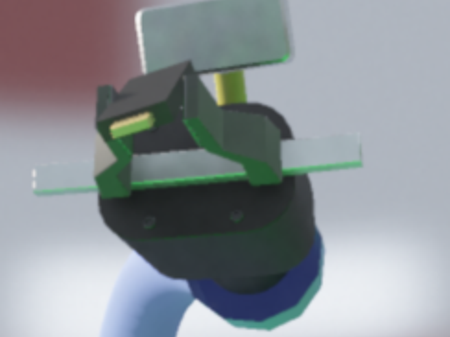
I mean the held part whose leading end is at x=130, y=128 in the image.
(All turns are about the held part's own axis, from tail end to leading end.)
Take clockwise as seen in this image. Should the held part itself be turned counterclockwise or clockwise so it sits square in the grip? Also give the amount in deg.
10.7° clockwise
